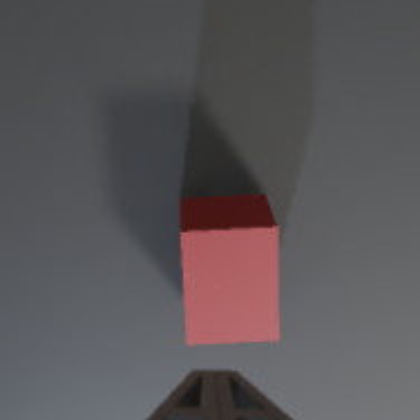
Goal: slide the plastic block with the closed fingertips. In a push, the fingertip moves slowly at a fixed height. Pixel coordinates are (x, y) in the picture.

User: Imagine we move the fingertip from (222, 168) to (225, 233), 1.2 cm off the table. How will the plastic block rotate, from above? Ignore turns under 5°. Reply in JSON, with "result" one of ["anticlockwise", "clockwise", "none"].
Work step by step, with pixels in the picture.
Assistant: In the picture, it goes mostly down.
The center of mass is at (227, 267). Projected to the push's height, it's at (226, 260).
The push's line passes through the center of mass.
Pushing down, through the center of mass, slides it with almost no turn.
Answer: {"result": "none"}
